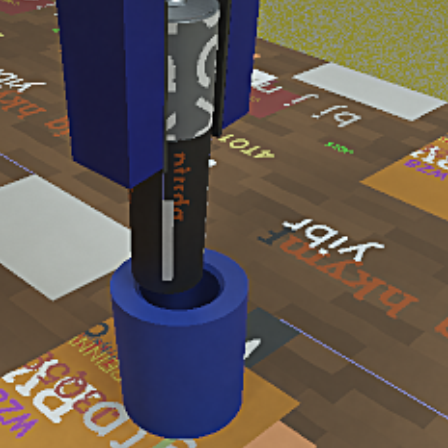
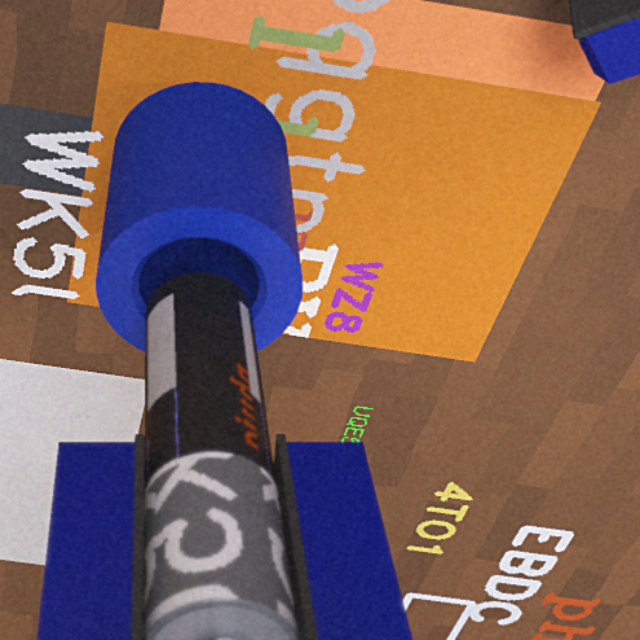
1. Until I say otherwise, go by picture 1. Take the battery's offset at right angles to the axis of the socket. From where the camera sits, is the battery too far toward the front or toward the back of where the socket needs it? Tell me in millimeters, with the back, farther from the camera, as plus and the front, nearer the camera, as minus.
+2.4 mm
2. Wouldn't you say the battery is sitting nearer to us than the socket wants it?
No
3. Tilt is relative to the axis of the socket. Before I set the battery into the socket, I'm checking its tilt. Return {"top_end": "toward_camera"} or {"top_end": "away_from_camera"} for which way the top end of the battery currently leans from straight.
{"top_end": "toward_camera"}
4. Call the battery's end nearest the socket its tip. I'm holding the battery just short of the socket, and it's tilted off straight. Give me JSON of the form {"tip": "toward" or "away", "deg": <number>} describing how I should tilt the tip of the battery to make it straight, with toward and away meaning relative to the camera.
{"tip": "toward", "deg": 5}
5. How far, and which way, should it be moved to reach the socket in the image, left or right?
3.0 mm right
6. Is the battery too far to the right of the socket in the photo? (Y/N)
N
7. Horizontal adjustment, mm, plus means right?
3.0 mm
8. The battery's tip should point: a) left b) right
b
